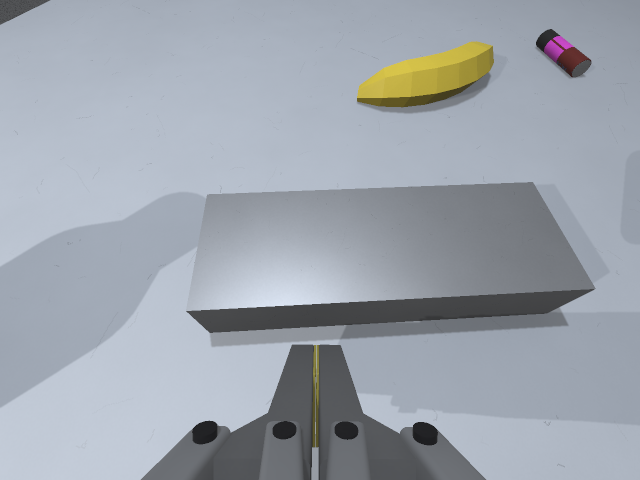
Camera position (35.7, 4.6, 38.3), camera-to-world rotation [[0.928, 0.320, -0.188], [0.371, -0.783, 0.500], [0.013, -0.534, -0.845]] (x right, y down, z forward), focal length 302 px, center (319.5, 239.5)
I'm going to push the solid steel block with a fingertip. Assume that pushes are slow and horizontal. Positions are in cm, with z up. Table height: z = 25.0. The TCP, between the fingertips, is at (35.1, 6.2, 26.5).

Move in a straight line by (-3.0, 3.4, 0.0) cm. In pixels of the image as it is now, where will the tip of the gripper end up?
(281, 267)

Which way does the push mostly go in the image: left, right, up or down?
up

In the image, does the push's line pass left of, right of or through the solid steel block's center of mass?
Left of it

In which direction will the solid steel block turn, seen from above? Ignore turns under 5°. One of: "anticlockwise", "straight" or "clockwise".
clockwise
